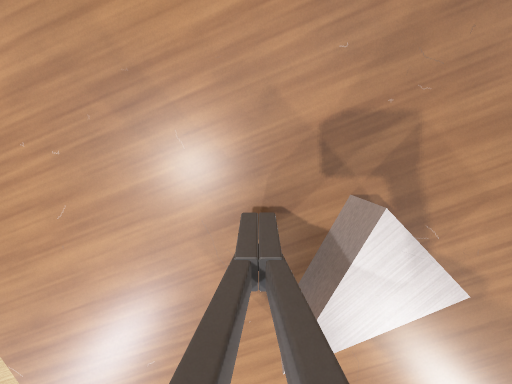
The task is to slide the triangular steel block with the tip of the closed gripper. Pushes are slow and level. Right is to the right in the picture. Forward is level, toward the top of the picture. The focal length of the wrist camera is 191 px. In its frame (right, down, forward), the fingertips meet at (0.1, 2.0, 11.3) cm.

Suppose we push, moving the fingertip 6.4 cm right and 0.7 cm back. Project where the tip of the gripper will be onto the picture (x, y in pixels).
(366, 239)

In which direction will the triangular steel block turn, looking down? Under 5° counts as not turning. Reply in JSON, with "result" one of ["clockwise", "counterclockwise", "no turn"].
{"result": "clockwise"}

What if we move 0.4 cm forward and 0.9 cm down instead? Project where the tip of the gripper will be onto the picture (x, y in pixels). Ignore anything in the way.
(258, 215)

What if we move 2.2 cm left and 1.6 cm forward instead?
(219, 200)

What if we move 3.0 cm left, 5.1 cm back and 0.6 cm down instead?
(213, 296)
